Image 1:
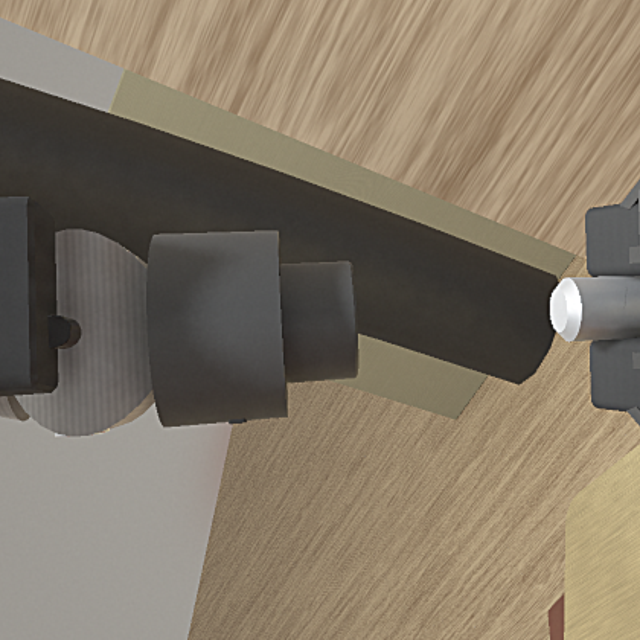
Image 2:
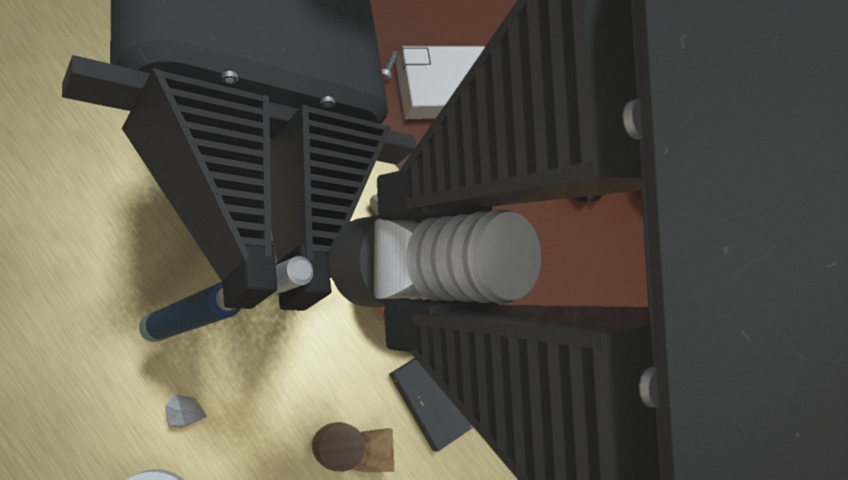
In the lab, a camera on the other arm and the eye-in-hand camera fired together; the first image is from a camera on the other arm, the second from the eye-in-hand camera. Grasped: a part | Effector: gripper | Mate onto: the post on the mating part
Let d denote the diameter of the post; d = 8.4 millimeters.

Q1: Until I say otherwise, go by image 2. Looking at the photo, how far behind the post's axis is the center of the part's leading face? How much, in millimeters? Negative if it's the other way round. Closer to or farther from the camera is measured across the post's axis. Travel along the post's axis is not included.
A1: -1
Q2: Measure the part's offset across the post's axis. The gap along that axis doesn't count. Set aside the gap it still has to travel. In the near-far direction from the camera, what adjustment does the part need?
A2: Move it farther from the camera.
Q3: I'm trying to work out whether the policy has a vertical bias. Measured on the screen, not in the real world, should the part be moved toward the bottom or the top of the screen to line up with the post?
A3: Top
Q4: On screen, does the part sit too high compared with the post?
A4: No
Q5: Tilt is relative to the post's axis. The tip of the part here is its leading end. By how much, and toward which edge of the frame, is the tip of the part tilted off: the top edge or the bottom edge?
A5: 9° toward the top edge
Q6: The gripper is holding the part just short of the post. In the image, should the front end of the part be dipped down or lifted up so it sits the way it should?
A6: down
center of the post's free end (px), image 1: x=558, y=310
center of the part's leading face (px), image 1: x=354, y=319
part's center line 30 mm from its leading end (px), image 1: x=77, y=335
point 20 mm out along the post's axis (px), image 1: x=406, y=316
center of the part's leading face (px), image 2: x=350, y=262
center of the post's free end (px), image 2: x=302, y=269
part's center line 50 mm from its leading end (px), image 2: x=487, y=256
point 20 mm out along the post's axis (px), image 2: x=338, y=255
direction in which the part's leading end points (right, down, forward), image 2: [-0.62, 0.04, 0.78]
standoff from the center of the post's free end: 26 mm
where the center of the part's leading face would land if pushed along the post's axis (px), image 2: x=303, y=279
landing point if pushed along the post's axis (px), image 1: x=550, y=311
